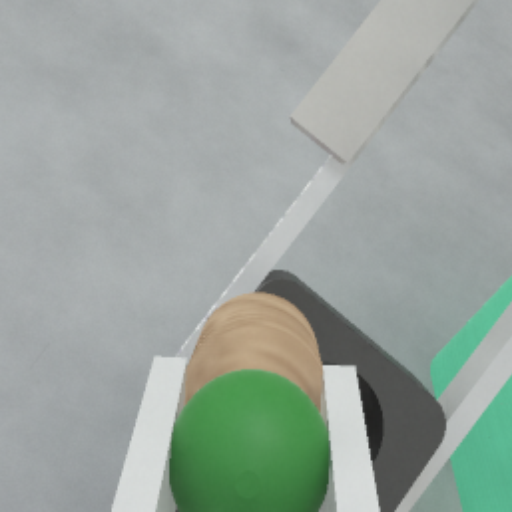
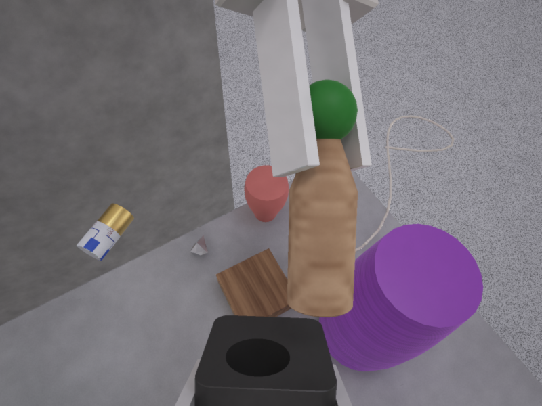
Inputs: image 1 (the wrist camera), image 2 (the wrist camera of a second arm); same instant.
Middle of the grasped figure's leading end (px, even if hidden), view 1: (257, 356)
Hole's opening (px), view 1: (325, 425)
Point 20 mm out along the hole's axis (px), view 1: (332, 451)
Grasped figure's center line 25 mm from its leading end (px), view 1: (254, 390)
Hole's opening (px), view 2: (257, 355)
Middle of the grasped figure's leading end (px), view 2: (319, 303)
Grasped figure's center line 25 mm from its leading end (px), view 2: (322, 223)
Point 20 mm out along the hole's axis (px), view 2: (259, 298)
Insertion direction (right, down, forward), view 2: [-0.04, 0.99, 0.15]
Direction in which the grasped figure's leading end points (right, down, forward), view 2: [-0.01, 0.99, 0.11]
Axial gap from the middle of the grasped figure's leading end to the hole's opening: 21 mm
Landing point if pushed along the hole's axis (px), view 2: (315, 364)
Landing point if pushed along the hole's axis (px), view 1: (257, 340)

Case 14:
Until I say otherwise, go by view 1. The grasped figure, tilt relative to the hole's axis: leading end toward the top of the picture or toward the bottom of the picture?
Up

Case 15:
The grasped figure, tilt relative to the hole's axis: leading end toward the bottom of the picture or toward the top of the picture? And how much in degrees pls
2.6 degrees up

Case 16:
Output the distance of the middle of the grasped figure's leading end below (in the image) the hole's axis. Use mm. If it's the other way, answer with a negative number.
-14

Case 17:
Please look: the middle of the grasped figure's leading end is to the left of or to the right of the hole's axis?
Left

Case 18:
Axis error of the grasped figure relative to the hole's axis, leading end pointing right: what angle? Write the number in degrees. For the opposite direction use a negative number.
+0.4

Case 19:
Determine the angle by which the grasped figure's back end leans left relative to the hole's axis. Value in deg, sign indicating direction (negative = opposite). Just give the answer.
+0.4
